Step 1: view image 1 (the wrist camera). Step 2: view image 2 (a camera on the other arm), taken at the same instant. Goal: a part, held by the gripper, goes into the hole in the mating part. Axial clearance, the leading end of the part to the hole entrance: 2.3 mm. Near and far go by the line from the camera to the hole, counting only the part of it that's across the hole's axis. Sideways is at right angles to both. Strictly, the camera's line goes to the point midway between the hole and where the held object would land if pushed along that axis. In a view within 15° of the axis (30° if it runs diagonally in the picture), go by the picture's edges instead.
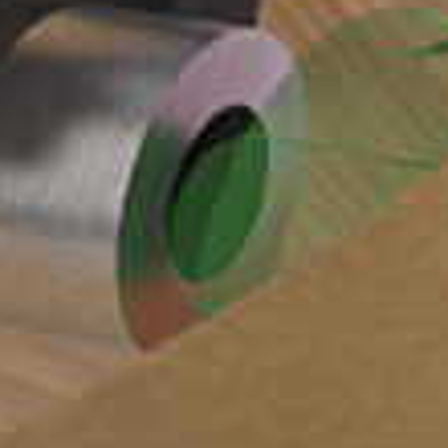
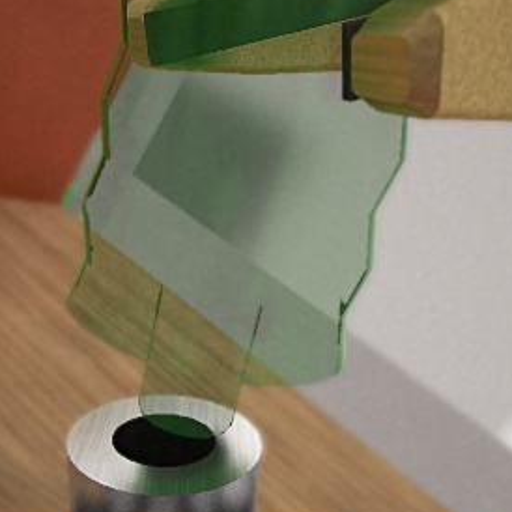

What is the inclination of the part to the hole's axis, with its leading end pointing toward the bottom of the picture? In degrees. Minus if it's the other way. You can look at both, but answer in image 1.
-1.2

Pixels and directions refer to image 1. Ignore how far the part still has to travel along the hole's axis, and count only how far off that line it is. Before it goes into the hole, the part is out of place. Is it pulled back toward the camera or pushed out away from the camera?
Pulled back

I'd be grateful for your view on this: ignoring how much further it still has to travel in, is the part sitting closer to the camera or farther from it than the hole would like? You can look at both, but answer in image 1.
closer

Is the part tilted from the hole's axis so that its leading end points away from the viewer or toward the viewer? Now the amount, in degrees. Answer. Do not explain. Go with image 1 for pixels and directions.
10.3 deg away

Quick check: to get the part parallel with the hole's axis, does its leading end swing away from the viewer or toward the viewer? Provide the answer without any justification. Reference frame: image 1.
Toward

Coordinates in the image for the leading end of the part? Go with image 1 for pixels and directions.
(228, 219)

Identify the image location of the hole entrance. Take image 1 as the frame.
(219, 192)

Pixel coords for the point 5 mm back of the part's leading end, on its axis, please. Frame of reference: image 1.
(293, 232)

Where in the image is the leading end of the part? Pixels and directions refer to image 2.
(184, 413)

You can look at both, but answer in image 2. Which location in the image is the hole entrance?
(163, 438)

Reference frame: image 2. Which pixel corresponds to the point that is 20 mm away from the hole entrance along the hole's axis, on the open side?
(166, 258)

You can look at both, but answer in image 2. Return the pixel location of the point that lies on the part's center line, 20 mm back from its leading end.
(225, 235)

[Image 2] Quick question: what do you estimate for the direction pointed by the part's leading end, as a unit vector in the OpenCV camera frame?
[-0.19, 0.93, 0.30]

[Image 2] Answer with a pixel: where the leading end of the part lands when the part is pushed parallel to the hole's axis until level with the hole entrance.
(184, 432)

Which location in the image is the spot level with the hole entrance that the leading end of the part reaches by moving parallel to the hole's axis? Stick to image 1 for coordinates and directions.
(195, 213)

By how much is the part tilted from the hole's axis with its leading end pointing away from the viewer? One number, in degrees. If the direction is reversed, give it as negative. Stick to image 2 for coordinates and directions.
-0.9
